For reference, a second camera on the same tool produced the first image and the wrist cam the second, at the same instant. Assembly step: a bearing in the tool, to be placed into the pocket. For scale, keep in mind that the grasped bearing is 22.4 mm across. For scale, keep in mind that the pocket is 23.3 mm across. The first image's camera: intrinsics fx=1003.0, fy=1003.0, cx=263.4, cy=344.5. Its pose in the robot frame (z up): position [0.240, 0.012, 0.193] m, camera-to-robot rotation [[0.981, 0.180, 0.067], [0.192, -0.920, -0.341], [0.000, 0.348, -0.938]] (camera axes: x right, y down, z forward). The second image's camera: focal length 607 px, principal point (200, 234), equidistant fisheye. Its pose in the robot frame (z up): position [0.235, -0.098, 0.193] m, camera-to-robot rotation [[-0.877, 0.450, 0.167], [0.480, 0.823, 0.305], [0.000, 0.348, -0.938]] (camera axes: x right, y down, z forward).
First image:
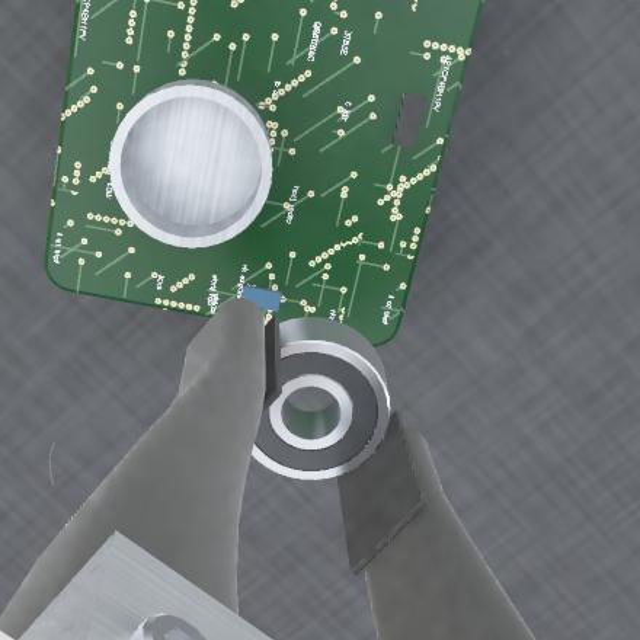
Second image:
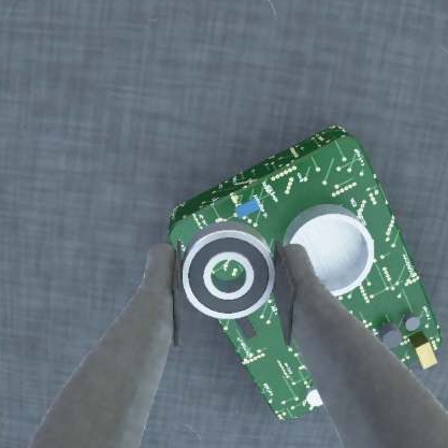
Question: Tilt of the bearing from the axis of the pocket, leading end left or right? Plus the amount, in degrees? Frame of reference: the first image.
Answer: 2.5° right
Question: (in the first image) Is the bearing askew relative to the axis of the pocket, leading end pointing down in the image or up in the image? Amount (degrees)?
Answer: 3.4° up
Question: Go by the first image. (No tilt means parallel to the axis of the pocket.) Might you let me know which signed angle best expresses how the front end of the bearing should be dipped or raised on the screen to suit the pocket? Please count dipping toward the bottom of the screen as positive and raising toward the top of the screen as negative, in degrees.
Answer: +3.4°
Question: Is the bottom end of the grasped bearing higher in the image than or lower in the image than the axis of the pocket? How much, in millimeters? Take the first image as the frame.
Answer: 27.6 mm lower
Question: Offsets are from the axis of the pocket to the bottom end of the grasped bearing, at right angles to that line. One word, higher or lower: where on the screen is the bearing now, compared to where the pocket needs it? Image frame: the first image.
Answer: lower
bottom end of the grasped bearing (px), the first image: (310, 386)
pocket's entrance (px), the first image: (190, 168)
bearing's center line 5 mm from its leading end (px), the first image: (310, 401)
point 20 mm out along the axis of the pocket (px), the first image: (181, 193)
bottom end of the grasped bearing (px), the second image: (227, 264)
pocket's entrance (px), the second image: (331, 256)
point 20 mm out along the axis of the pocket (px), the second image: (345, 285)
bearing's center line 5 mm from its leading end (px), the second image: (228, 271)
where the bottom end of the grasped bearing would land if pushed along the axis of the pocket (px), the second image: (223, 227)
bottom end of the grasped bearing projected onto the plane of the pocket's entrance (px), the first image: (304, 327)
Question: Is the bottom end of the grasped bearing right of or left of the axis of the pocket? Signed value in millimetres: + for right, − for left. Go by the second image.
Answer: -27.4
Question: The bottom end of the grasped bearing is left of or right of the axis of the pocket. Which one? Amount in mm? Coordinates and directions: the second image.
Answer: 27.4 mm left
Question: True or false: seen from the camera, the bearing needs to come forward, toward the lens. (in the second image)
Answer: False
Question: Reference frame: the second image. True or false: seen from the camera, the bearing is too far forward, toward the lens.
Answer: True
